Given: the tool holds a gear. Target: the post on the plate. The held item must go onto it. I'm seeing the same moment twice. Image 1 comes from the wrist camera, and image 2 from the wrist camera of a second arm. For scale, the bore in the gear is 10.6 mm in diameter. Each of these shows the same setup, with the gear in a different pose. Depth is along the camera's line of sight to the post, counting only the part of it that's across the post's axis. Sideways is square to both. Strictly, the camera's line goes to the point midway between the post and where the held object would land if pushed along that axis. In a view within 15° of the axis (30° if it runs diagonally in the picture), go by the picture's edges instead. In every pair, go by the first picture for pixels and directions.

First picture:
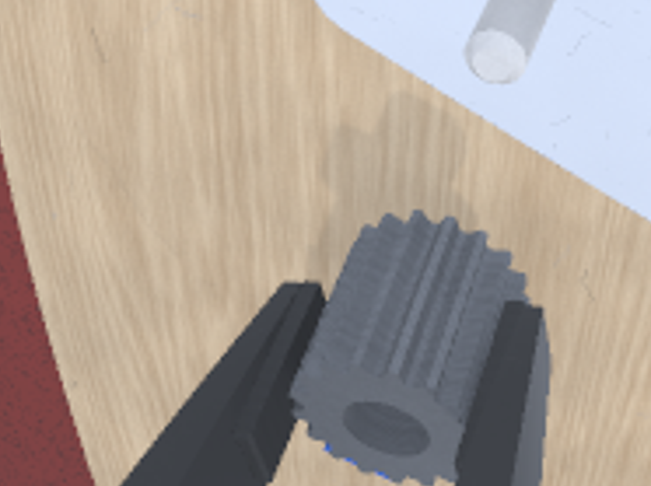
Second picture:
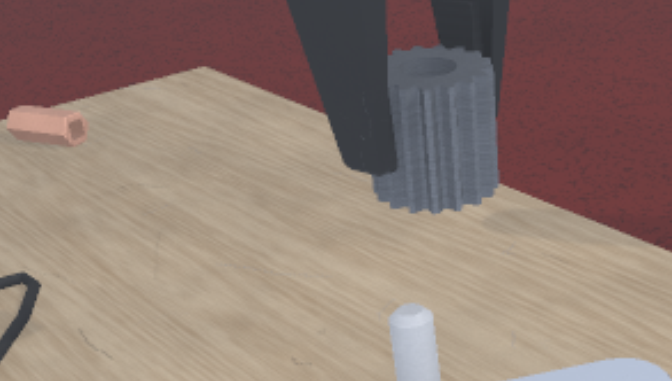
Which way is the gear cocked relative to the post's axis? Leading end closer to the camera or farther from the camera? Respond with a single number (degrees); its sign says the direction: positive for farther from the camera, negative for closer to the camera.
-3
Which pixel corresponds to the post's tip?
(491, 65)

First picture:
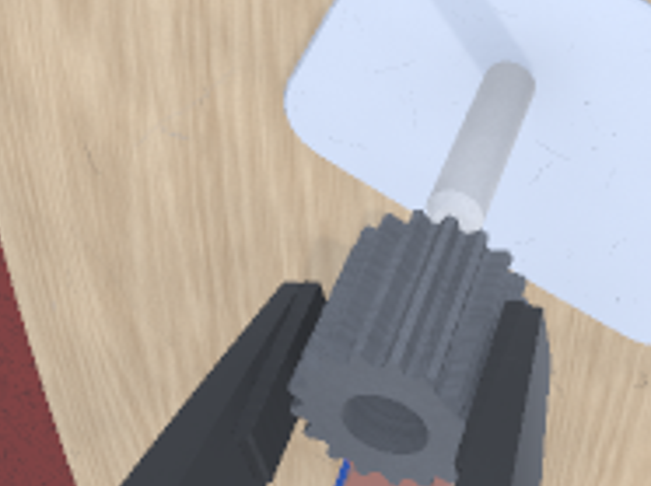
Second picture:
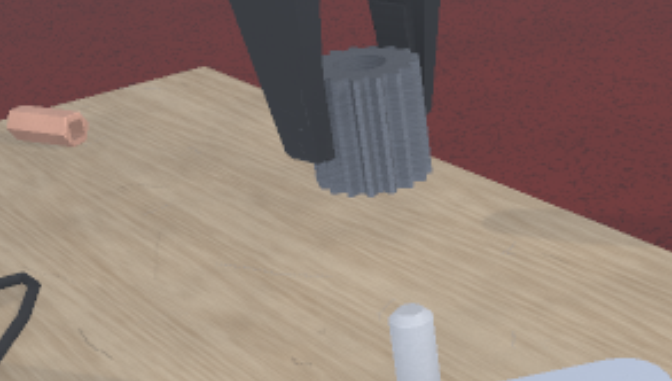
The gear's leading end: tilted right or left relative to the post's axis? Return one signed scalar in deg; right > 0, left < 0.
0
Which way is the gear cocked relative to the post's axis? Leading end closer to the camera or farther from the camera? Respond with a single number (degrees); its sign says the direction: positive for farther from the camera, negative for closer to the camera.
0
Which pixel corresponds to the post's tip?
(451, 221)

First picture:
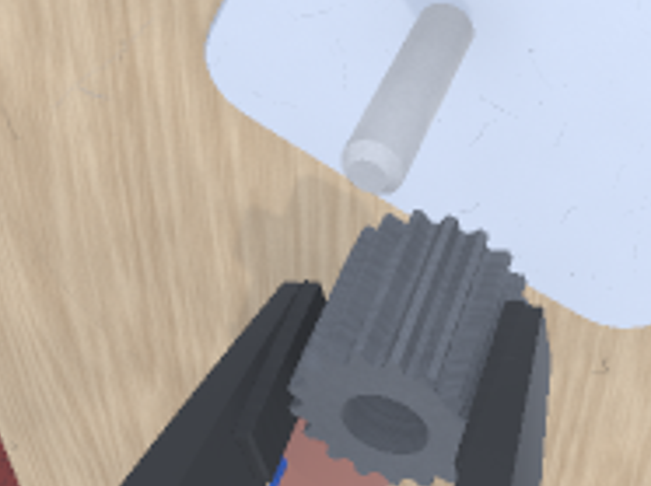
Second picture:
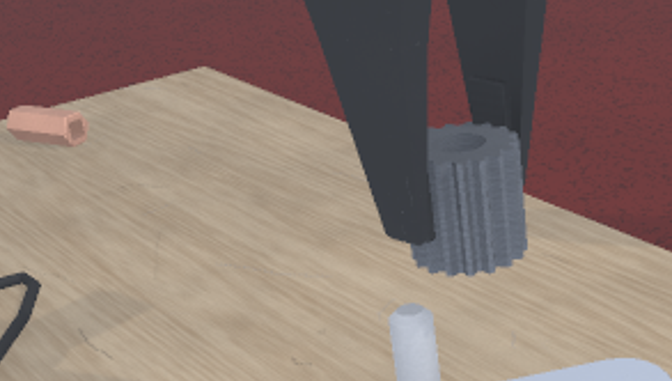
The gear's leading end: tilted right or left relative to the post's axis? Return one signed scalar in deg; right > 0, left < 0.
0
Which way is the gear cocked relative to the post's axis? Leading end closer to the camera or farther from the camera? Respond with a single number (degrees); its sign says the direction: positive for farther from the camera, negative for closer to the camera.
0
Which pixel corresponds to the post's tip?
(368, 176)
